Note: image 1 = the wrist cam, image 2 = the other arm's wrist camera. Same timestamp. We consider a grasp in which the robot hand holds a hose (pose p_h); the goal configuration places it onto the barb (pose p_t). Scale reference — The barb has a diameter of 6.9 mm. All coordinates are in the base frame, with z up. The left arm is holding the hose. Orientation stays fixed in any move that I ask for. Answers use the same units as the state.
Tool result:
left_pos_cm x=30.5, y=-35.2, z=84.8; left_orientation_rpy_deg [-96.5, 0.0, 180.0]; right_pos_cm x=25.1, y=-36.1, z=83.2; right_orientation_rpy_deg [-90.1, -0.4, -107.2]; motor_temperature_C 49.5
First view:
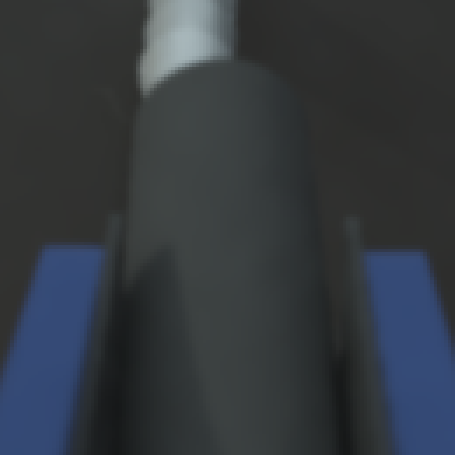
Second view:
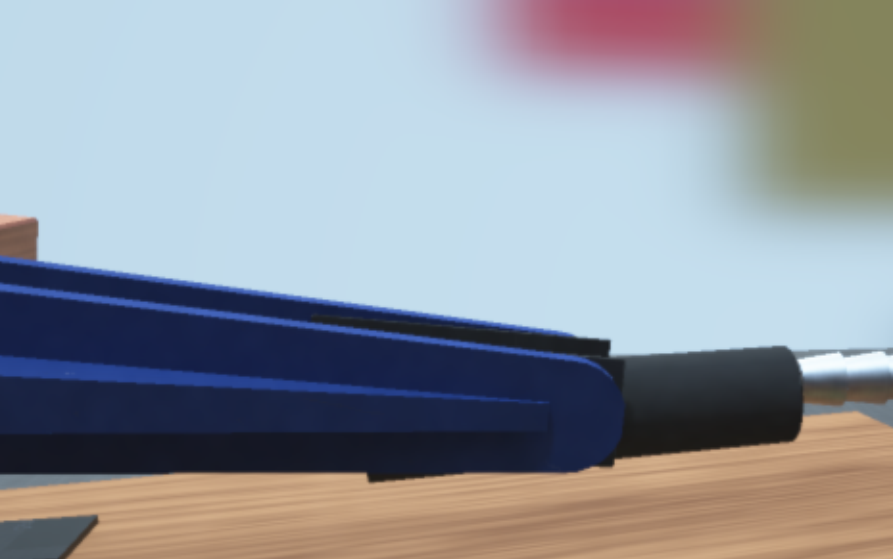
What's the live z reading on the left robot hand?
84.8
